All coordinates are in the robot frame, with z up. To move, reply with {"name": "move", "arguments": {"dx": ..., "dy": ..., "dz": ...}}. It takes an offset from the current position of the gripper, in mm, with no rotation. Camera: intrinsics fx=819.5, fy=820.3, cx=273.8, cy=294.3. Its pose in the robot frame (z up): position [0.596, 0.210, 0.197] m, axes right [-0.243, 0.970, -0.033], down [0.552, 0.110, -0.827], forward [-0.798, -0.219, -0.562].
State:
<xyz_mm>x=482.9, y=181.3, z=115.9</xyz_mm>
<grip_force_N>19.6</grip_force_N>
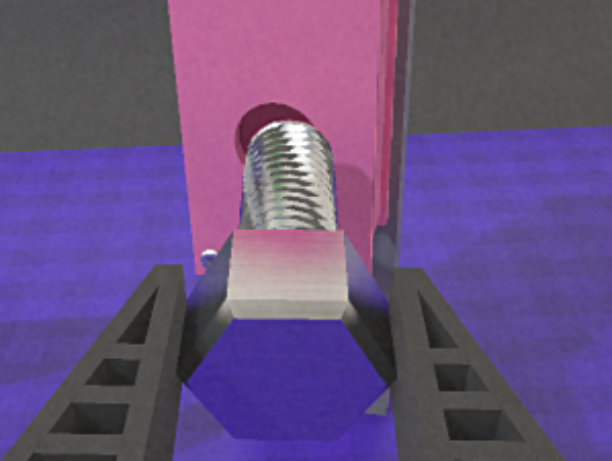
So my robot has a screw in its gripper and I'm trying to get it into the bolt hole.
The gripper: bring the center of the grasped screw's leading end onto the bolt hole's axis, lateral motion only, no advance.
{"name": "move", "arguments": {"dx": 0.1, "dy": -5.5, "dz": -2.0}}
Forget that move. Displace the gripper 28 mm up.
{"name": "move", "arguments": {"dx": 0.0, "dy": 0.0, "dz": 28.0}}
